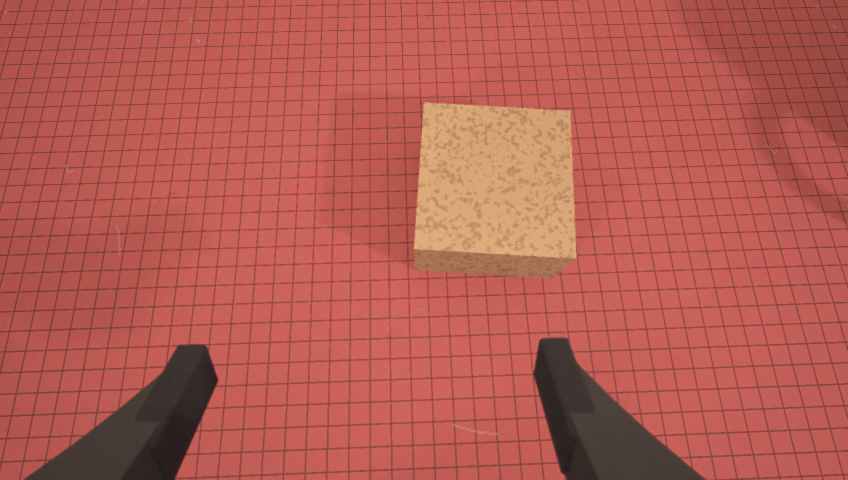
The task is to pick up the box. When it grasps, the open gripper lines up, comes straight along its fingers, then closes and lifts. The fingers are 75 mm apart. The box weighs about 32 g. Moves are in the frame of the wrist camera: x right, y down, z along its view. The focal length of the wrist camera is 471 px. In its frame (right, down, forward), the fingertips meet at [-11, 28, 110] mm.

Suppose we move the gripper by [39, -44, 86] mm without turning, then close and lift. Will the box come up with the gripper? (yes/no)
yes

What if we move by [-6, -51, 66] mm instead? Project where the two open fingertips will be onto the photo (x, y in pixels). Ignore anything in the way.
[277, 180] and [478, 178]

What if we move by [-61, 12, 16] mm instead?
[11, 393] and [294, 388]
